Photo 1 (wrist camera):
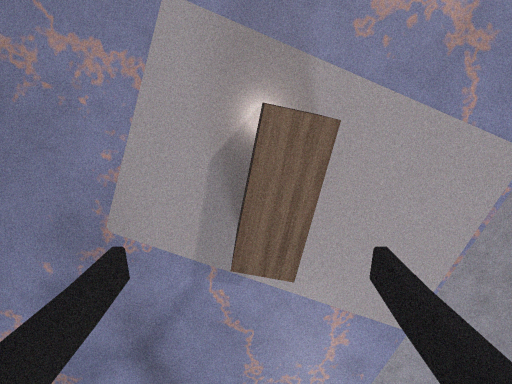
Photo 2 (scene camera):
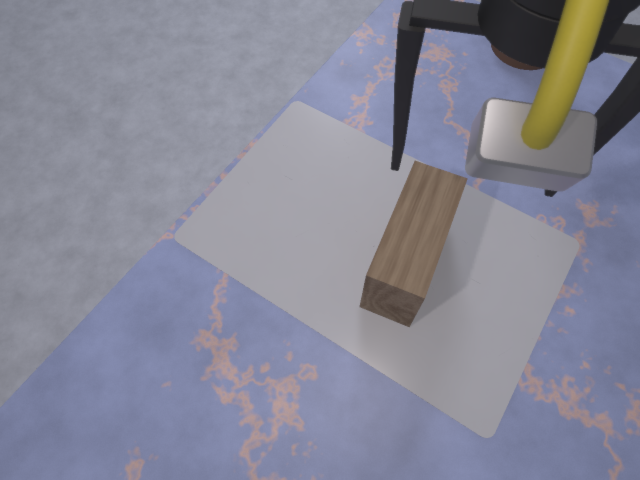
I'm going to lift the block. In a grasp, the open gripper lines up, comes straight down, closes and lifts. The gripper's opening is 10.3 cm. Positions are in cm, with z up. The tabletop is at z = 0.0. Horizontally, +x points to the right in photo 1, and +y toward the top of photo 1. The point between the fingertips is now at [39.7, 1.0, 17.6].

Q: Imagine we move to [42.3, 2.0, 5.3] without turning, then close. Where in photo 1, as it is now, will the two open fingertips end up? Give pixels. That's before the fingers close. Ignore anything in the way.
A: [221, 171] and [347, 171]

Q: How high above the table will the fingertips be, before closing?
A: 5.3 cm

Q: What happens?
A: It's held firmly, and lifts cleanly.
